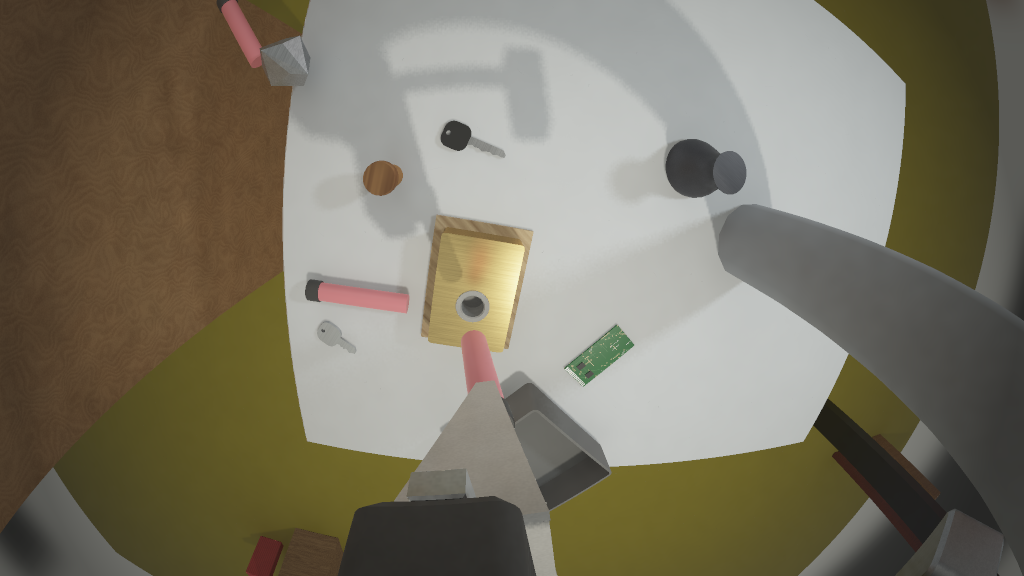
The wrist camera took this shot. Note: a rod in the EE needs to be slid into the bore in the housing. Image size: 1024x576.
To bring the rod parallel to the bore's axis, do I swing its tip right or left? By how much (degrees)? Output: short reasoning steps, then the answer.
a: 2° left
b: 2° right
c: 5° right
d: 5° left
Tip at (473, 342)
30 mm back along its center line: (478, 363)
If it were straight, that would be at (473, 367)
The difference has a component of 4.7 px right
At about 1.8 px/mm, that's 4.7 / 1.8 = 2.6 mm
Its back end leans asin(2.6 / 30) = 5° that way, so its tip points left
Answer: c

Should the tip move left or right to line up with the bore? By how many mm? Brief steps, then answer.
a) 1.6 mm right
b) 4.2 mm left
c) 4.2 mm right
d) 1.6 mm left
Tip at (473, 342), bore at (472, 306)
Gap along the axis ≈ 63.8 mm
Pushed straight in, it lands at (474, 303)
Its miss has a component of 2.0 px right
Scale that way ≈ 1.27 px/mm
Offset = 2.0 / 1.27 = 1.6 mm
Answer: d

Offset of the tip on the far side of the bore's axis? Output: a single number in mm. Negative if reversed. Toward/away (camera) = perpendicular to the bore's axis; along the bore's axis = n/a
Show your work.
Tip at (473, 342), bore at (472, 306)
Gap along the axis ≈ 63.8 mm
Pushed straight in, it lands at (474, 303)
Its miss has a component of 3.2 px towards the camera
Scale that way ≈ 1.17 px/mm
Offset = 3.2 / 1.17 = 2.7 mm
Answer: -2.7

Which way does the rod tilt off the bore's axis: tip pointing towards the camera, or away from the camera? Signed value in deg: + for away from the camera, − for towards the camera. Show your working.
If it were straight, the rod would be seen about 28° from end-on
It's seen about 23° from end-on
Its back end leans 28 - 23 = 5° towards the camera, so its tip points away from the camera
Answer: 5
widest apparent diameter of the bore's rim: 23 px
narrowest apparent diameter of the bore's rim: 21 px
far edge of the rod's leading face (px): (473, 353)
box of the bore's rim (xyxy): [461, 296, 483, 317]
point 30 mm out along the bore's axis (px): (471, 323)
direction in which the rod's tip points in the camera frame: [-0.18, -0.25, 0.95]
